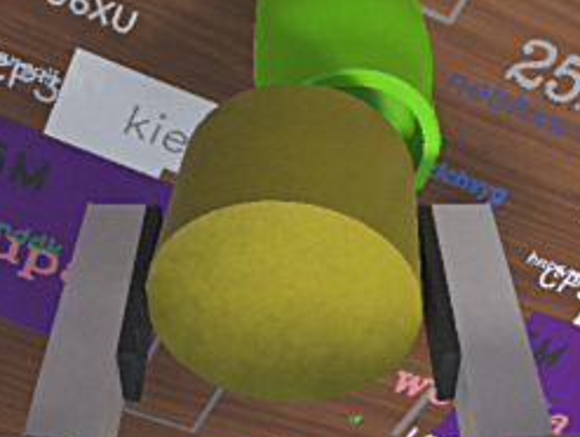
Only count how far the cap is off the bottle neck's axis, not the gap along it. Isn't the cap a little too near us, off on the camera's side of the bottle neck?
Yes
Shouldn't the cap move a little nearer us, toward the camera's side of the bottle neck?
No
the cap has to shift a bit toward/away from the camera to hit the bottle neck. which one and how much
away, 2.1 mm
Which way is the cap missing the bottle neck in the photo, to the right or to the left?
It's missing it to the left.
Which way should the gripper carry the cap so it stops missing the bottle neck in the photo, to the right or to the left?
It should carry it to the right.
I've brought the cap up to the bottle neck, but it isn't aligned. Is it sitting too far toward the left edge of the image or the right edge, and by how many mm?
The left edge, 9.4 mm
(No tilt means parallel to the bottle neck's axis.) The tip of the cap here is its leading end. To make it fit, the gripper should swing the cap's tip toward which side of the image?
Left
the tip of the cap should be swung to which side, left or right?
left
